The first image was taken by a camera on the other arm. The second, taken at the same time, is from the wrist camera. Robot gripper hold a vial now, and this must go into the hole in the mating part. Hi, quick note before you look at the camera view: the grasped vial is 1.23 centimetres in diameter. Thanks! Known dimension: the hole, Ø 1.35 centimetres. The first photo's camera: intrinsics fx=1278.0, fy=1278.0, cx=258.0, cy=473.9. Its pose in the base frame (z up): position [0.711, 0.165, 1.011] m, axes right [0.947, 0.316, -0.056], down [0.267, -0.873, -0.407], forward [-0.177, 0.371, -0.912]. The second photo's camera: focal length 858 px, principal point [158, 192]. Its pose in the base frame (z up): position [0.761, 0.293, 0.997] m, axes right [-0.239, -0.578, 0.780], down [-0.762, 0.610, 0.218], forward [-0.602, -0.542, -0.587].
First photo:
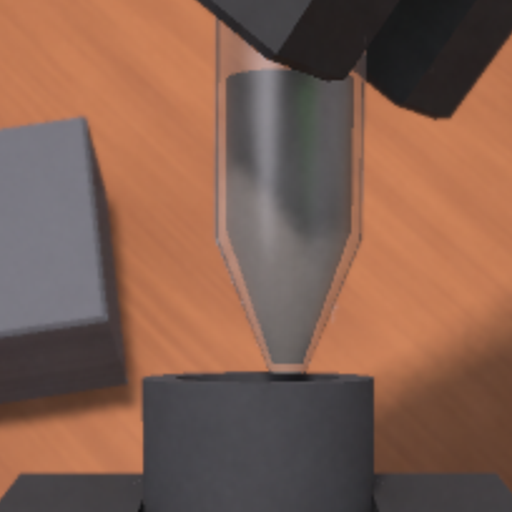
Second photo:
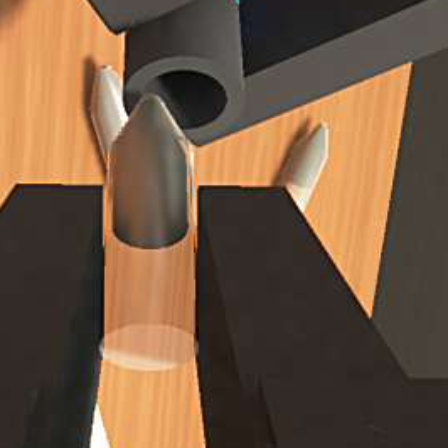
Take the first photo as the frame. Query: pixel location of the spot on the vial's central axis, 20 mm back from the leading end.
[289, 130]
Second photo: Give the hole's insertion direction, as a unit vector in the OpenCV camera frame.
[0.01, -0.80, 0.60]
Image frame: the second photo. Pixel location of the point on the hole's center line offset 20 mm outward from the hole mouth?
[184, 205]
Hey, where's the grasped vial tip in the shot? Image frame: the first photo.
[287, 372]
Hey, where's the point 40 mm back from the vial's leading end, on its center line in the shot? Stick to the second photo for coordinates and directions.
[149, 332]
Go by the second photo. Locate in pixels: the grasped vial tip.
[150, 100]
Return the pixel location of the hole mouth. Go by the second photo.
[183, 100]
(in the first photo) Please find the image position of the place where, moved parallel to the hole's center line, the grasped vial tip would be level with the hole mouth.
[287, 374]
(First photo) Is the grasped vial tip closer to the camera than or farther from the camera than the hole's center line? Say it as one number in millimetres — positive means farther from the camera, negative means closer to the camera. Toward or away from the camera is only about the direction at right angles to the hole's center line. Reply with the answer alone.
4.4
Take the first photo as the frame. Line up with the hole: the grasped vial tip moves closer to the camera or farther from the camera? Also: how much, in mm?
closer, 4.4 mm
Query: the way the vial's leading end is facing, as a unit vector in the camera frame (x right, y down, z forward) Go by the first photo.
[-0.01, 0.99, 0.14]
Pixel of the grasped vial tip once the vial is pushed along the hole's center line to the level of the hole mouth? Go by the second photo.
[150, 99]
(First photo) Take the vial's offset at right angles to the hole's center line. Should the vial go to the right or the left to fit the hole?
It should go to the left.
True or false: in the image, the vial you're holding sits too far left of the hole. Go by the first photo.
False
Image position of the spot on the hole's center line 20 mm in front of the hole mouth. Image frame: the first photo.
[257, 125]
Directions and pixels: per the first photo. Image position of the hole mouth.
[258, 377]
